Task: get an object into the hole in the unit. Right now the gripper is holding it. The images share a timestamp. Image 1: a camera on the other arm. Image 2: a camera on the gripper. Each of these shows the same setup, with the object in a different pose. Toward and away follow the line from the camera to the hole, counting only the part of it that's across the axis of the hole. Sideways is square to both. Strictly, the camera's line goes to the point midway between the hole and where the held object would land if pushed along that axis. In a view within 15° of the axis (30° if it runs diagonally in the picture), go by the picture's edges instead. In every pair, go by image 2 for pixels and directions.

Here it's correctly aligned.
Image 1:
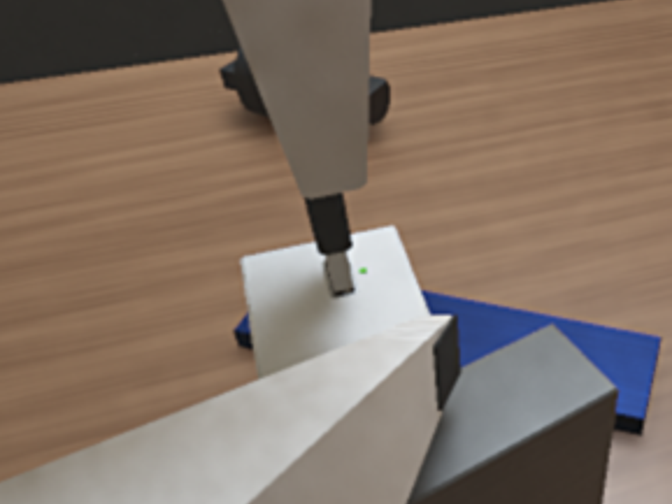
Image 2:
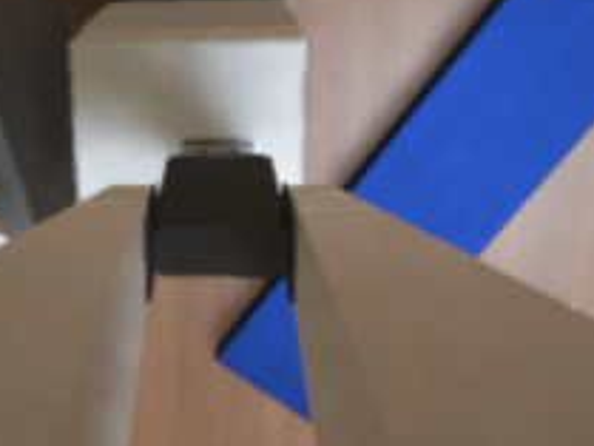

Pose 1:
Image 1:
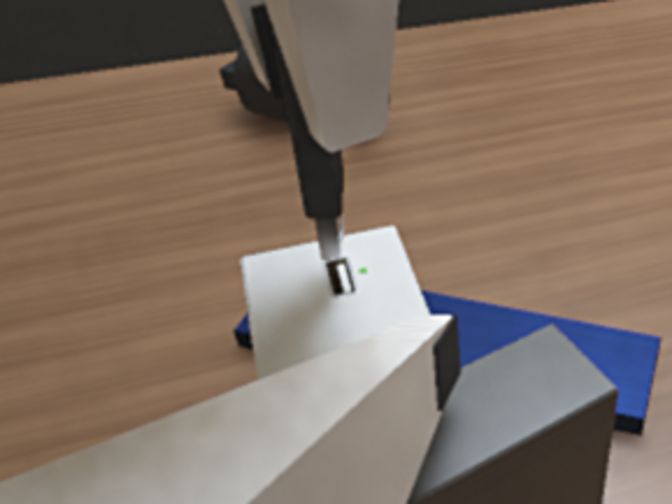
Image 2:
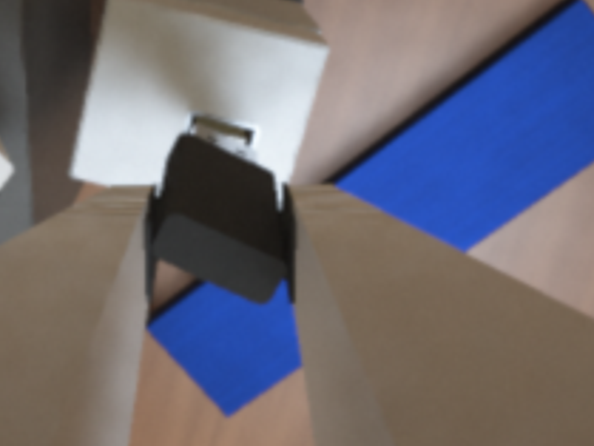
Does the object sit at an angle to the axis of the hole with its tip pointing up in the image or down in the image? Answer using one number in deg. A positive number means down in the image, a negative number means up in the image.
-2.8

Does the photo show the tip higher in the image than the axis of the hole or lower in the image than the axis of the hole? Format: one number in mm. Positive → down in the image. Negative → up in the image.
0.0

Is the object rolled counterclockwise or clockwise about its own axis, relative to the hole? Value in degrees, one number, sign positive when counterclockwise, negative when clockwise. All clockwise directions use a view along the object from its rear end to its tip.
-11.5

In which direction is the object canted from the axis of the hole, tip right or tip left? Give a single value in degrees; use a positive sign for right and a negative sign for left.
+0.3

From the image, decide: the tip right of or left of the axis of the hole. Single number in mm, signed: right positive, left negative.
0.0
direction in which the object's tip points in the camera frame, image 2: [0.11, -0.34, 0.93]
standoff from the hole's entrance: 9.6 mm

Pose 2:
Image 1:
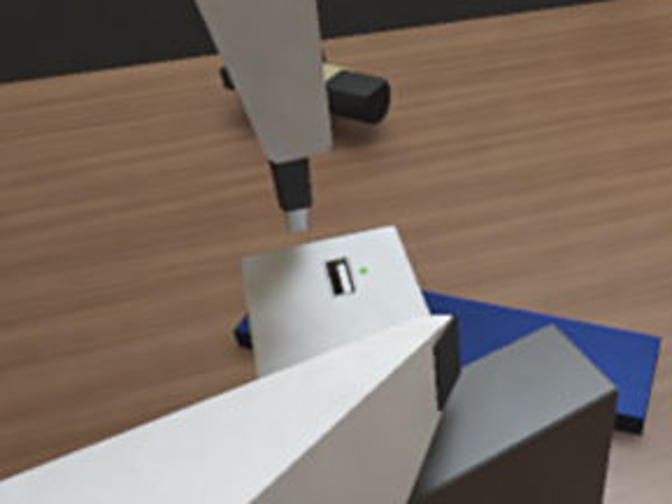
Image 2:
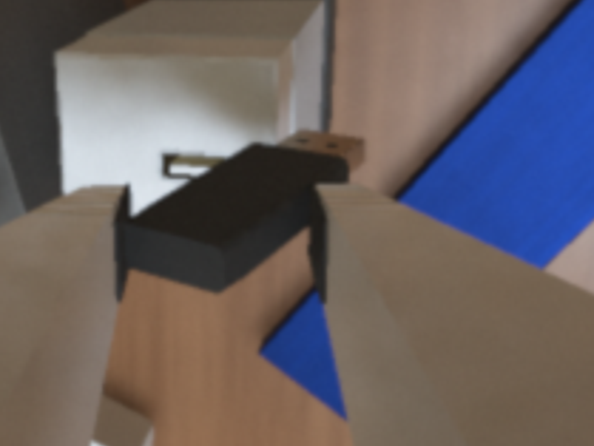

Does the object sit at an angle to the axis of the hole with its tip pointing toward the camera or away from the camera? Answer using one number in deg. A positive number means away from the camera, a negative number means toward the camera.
-13.2

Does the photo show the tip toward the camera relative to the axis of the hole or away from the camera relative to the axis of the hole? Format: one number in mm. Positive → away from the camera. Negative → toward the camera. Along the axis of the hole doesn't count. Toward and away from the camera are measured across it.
-16.8

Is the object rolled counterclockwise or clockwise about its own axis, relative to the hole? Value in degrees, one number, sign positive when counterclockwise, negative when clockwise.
+0.6

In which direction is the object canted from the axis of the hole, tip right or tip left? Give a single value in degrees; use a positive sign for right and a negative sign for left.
+16.2

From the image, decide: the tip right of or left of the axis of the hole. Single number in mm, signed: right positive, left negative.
+19.1
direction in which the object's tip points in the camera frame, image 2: [0.61, -0.34, 0.71]
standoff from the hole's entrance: 2.5 mm

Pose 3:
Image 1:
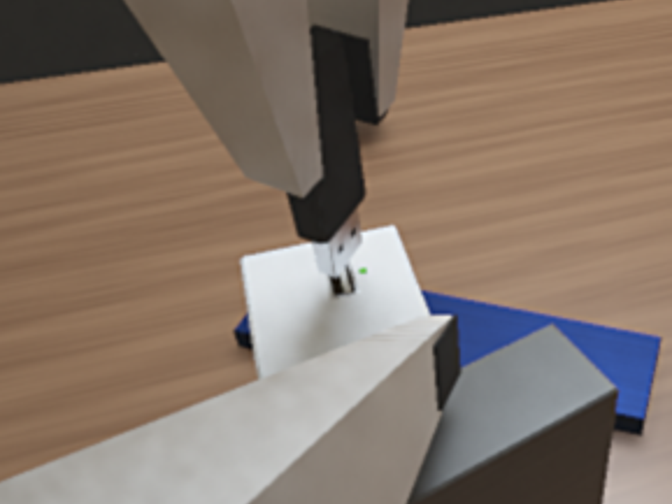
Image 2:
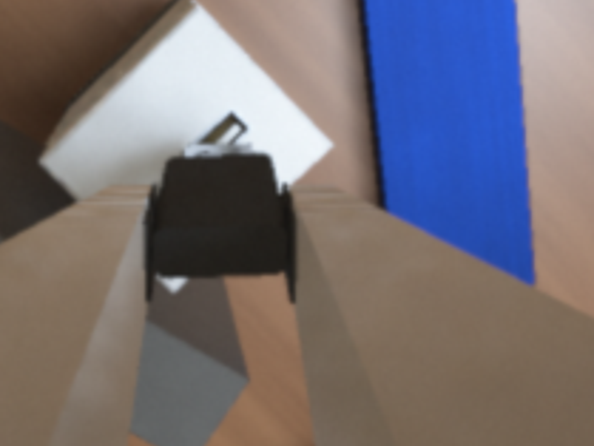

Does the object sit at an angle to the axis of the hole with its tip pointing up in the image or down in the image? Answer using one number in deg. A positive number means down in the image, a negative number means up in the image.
-4.3

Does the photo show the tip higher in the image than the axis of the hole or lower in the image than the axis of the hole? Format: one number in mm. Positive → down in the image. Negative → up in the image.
+1.5

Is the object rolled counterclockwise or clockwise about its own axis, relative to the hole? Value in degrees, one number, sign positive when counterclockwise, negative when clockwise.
-40.6

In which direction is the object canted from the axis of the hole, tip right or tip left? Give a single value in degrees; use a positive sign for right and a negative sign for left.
+4.1

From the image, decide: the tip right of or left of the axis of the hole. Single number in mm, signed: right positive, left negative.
+0.1
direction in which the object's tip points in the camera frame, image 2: [0.11, -0.29, 0.95]
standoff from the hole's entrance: 6.1 mm

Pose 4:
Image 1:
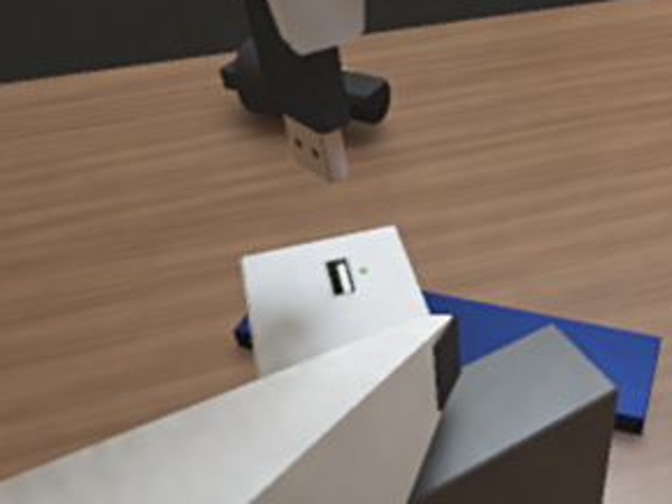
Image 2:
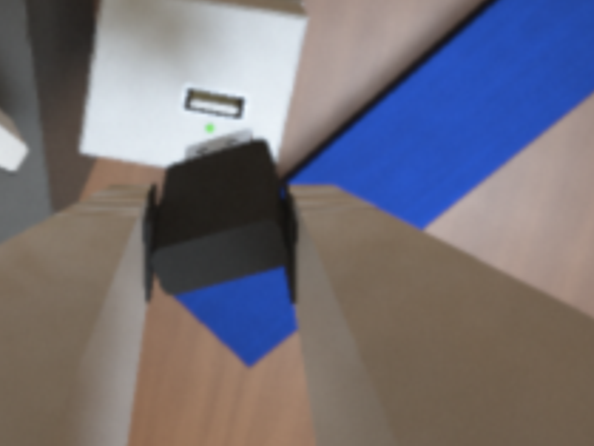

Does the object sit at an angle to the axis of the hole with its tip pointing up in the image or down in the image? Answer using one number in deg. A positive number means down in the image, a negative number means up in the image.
0.0

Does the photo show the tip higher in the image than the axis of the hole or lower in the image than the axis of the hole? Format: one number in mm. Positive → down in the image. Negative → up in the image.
+1.2

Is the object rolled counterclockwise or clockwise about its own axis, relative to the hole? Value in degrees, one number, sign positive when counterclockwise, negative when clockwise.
+27.8

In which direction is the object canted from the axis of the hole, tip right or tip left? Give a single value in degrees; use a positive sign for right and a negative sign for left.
0.0

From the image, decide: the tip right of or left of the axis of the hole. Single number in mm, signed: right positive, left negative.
+1.5
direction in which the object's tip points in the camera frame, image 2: [0.11, -0.33, 0.94]
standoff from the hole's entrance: 26.8 mm
